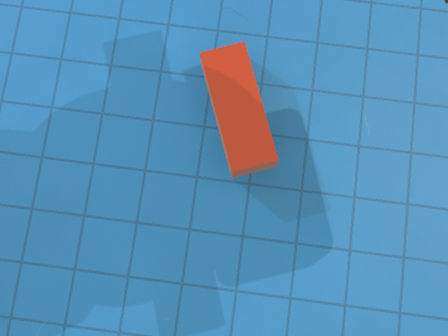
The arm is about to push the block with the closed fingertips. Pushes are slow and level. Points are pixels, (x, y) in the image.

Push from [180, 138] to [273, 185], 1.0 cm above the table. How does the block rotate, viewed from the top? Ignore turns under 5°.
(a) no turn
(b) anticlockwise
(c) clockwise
b
